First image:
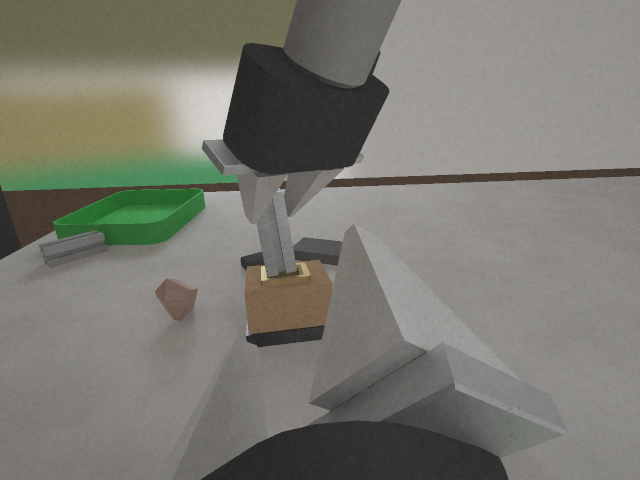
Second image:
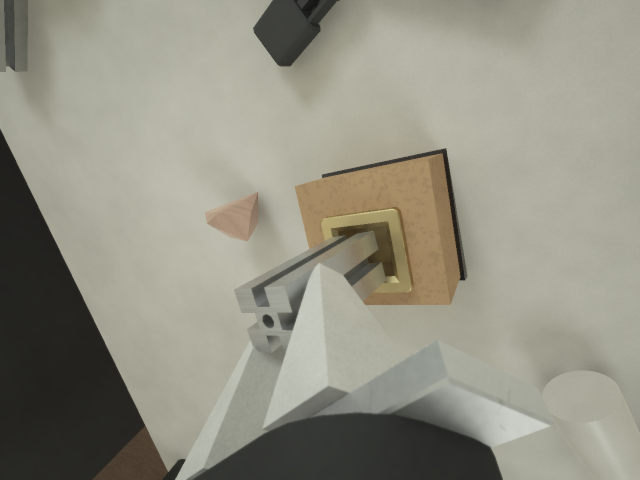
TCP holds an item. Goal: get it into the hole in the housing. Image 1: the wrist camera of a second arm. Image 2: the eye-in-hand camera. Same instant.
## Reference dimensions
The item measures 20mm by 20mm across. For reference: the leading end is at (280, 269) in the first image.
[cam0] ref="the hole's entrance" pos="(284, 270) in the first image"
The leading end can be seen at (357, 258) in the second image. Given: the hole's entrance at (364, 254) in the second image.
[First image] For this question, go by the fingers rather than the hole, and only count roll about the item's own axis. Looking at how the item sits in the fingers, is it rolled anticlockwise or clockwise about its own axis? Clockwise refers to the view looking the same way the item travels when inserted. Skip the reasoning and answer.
Clockwise
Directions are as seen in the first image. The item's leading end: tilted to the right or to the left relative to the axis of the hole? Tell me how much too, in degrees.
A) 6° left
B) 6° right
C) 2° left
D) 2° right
B
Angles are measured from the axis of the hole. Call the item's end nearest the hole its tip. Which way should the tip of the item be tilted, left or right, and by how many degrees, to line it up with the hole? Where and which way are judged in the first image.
Left, 6 degrees
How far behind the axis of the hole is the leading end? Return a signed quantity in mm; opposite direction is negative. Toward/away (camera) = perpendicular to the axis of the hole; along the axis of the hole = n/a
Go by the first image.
-1
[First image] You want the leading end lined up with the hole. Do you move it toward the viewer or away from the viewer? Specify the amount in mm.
1 mm away
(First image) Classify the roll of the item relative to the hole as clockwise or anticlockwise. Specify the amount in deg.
4° anticlockwise
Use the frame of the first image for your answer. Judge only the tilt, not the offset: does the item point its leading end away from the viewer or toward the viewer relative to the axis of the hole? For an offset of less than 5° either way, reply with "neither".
neither
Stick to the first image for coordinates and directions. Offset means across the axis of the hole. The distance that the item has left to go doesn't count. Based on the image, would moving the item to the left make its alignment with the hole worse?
Yes
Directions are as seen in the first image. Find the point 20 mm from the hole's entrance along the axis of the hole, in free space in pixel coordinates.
(282, 243)
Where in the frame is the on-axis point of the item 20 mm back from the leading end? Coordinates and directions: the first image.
(275, 242)
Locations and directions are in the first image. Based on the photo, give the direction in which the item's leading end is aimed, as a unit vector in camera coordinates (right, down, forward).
[0.15, 0.96, 0.24]
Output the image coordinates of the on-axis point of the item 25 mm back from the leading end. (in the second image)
(324, 281)
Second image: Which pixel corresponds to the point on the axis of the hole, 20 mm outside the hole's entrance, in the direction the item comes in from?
(343, 272)
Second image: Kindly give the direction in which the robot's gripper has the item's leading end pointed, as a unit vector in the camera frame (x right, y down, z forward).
[0.54, -0.29, 0.79]
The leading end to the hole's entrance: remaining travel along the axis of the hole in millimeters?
1 mm
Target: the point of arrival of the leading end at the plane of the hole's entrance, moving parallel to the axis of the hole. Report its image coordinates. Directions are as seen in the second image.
(358, 257)
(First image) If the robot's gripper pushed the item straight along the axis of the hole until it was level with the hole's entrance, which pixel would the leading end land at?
(280, 271)
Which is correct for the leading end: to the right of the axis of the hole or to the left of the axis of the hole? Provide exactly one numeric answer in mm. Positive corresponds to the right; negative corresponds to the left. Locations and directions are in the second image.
-2
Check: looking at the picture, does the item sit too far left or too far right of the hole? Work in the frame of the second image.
Too far left
